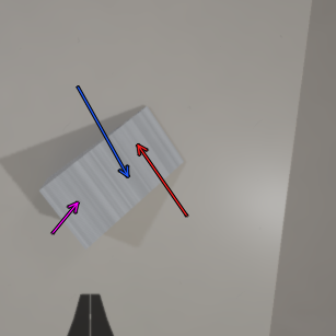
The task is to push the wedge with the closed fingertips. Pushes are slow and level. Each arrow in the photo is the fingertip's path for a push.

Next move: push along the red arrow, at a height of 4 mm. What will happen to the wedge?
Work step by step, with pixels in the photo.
The push goes from (186, 215) to (138, 145).
In the photo, it goes mostly up.
The center of mass is at (101, 183).
The push's line passes right of the center of mass.
Pushing up, right of the center of mass, turns it counterclockwise.
Answer: It slides, and turns counterclockwise by about 35° (seen from above).
